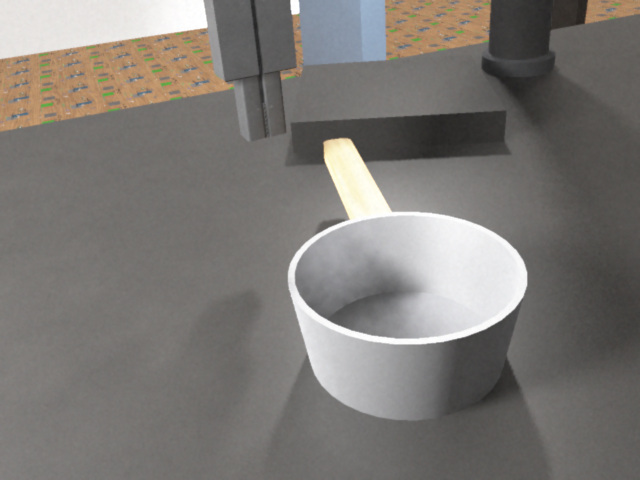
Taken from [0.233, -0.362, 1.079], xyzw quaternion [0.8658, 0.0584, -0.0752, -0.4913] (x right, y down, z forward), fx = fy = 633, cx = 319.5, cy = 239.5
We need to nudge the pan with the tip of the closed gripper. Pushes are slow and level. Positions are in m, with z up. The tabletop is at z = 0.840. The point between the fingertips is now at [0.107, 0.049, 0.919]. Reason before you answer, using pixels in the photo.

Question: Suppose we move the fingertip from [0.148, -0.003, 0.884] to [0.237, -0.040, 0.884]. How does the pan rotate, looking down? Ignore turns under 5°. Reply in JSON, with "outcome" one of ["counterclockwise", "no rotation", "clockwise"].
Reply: Center of mass: [399, 306]
Path: [309, 212] to [446, 245]
Looking along the push, its line passes 0.039 m left of the center of mass.
Pushing on the left turns it clockwise.
Answer: {"outcome": "clockwise"}
